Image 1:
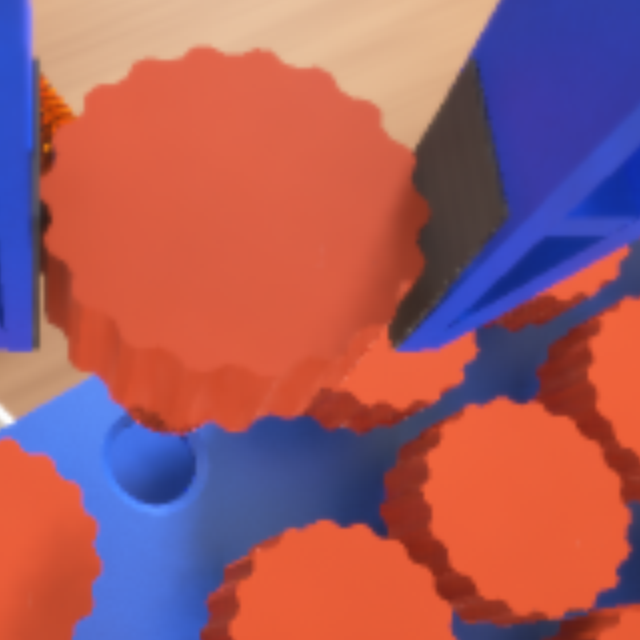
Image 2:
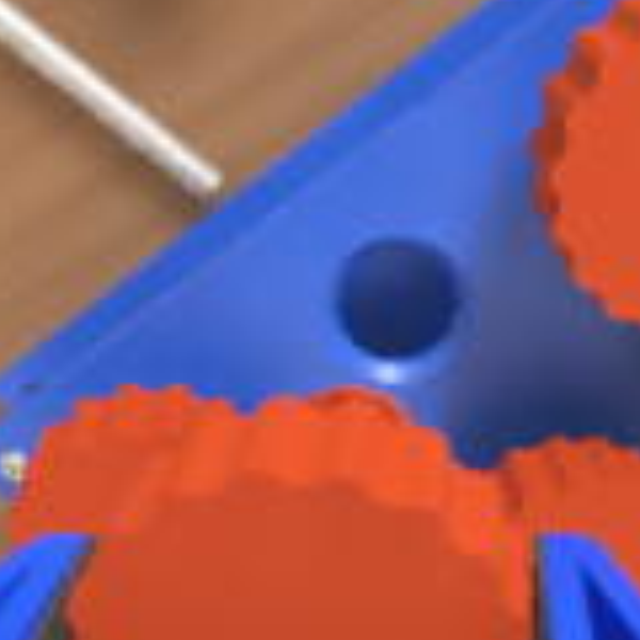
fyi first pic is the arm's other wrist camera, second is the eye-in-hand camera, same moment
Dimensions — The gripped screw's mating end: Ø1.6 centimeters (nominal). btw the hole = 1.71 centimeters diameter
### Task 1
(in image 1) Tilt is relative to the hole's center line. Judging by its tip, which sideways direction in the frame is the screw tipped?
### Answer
Right
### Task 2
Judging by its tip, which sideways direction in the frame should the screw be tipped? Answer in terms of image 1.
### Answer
Left
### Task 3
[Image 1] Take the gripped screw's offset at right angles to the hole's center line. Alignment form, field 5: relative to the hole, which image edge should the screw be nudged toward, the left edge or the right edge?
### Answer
Right edge
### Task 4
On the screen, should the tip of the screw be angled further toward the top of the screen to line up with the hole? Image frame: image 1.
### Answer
Yes
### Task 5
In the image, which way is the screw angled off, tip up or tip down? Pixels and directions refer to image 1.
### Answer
Tip down
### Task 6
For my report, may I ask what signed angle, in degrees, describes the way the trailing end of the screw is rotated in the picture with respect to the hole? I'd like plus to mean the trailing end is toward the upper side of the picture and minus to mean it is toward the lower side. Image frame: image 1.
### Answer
+3°
